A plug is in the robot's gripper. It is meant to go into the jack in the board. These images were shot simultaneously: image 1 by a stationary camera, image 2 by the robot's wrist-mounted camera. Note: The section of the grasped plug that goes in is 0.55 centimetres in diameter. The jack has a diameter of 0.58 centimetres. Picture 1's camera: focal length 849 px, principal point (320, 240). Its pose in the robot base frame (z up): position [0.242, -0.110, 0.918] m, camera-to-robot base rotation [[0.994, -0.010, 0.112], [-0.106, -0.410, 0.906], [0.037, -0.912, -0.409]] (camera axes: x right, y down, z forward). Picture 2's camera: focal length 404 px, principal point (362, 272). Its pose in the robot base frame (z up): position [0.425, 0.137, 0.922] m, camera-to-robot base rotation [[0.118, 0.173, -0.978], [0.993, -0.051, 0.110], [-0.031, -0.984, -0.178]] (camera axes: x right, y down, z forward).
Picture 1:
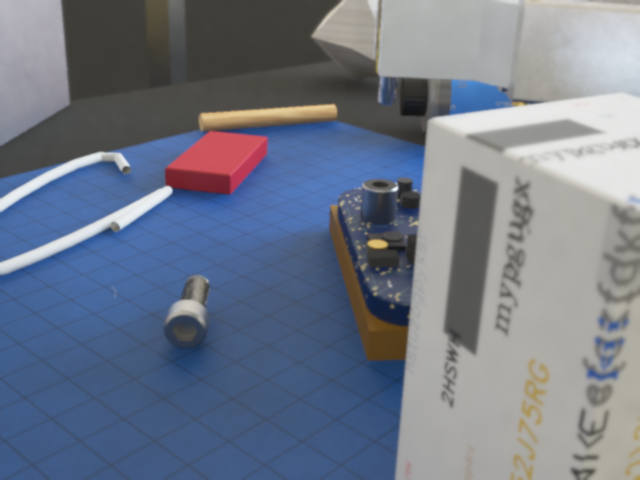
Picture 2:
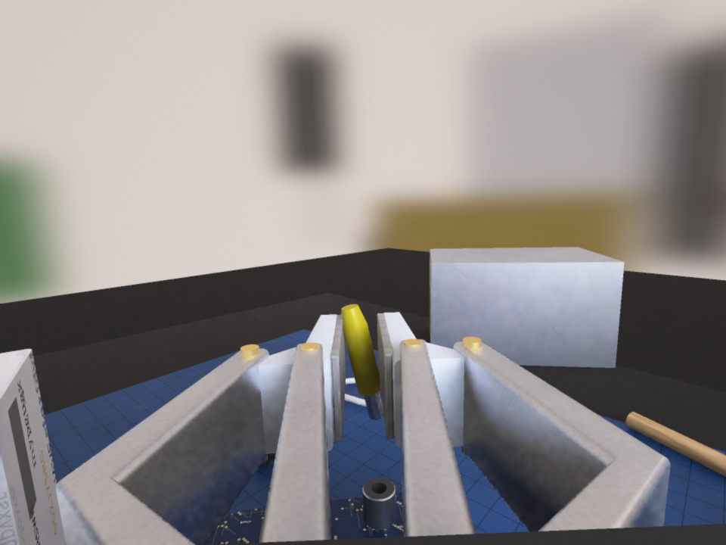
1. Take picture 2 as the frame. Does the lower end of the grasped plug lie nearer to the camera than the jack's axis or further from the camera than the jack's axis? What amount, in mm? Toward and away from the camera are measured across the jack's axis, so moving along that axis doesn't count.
0.0 mm
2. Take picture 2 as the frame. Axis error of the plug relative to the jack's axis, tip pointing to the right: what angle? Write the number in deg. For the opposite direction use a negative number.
11.4
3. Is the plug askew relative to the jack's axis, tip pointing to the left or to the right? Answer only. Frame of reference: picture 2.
right
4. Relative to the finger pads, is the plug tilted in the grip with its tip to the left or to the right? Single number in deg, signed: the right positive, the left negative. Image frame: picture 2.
11.5
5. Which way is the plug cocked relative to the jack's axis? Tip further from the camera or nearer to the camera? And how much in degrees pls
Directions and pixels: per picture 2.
1.3° further
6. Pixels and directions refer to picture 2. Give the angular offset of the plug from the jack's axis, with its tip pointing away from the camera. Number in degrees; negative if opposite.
1.3
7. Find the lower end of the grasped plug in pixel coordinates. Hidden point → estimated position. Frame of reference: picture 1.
(386, 102)
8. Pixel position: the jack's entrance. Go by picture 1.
(380, 184)
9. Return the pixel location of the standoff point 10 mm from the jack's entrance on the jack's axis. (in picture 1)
(382, 156)
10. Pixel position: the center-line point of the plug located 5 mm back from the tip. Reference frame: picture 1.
(387, 88)
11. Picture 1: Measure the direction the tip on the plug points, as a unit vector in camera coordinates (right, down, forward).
[-0.05, 0.81, 0.58]
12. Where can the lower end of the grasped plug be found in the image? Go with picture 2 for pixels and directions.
(377, 417)
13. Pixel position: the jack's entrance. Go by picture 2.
(378, 488)
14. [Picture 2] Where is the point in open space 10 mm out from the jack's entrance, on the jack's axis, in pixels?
(378, 463)
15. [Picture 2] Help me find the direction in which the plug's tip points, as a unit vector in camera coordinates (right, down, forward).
[0.23, 0.95, 0.19]
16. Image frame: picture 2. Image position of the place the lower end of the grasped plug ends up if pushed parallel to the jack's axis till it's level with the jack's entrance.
(379, 488)
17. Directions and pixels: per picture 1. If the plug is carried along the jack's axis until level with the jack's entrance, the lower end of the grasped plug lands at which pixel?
(380, 184)
